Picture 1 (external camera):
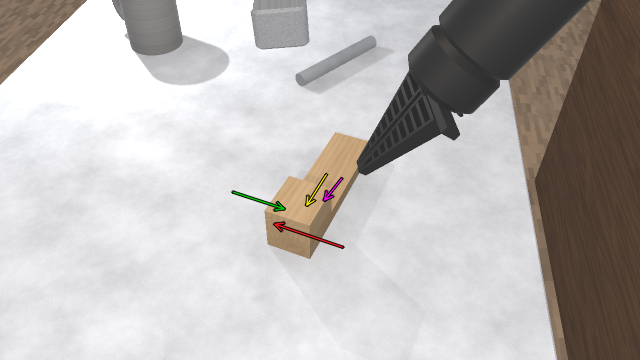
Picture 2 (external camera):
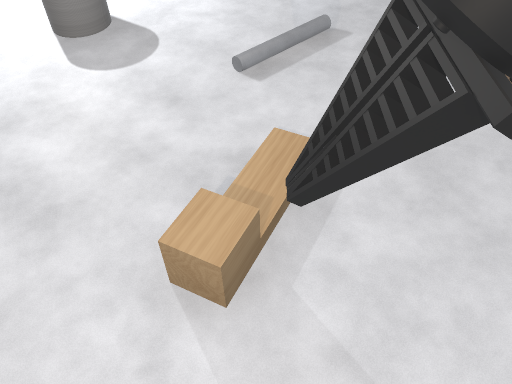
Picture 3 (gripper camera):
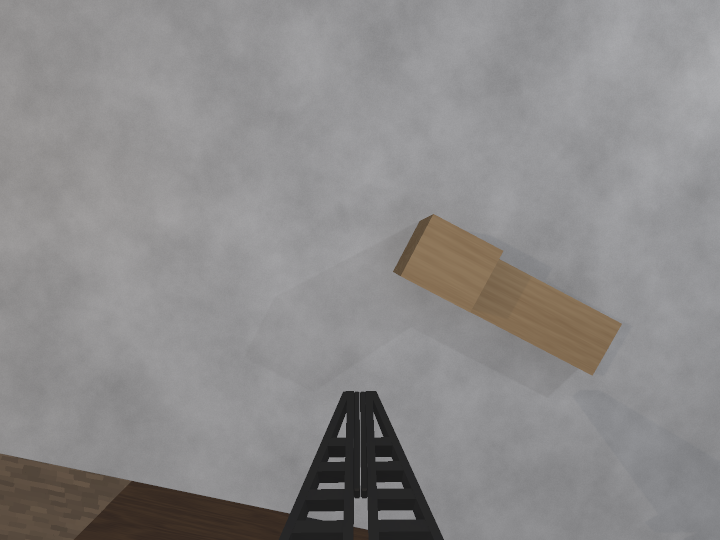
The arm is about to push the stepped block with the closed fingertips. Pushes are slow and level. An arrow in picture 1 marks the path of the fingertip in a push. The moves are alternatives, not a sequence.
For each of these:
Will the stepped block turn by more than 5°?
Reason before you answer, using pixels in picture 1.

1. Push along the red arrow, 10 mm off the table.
Center of mass: [315, 197]
Path: [342, 247] to [275, 224]
Looking along the push, its line passes 44 mm left of the center of mass.
Pushing on the left turns it clockwise.
Answer: Yes

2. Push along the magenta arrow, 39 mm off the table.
Center of mass: [315, 197]
Path: [341, 178] to [324, 200]
Looking along the push, its line passes 21 mm left of the center of mass.
Pushing on the left turns it clockwise.
Answer: Yes
